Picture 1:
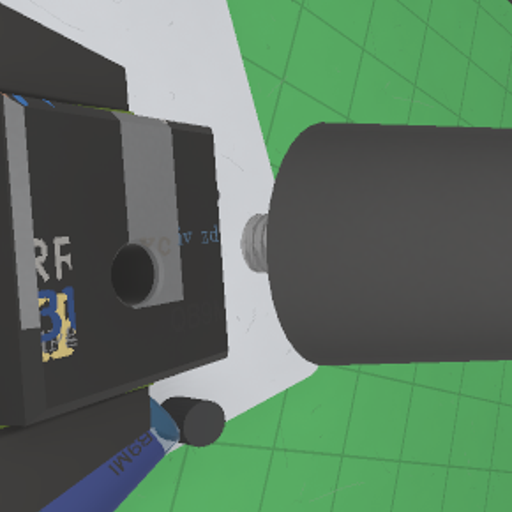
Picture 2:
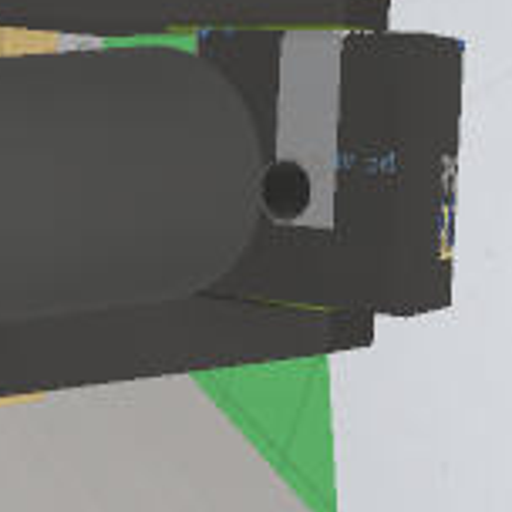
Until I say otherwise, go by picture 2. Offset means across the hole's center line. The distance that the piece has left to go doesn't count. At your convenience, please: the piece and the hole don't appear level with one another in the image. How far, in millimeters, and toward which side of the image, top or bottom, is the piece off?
Toward the top, 3.3 mm

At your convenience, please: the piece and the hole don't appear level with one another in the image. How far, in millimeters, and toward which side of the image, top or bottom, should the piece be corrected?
Toward the bottom, 3.3 mm

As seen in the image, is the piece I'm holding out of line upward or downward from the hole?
upward

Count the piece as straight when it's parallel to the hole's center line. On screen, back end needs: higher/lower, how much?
Higher, 3°

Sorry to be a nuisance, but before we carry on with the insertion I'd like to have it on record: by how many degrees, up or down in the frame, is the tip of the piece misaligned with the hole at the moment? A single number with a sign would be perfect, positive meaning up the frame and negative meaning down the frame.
+3°
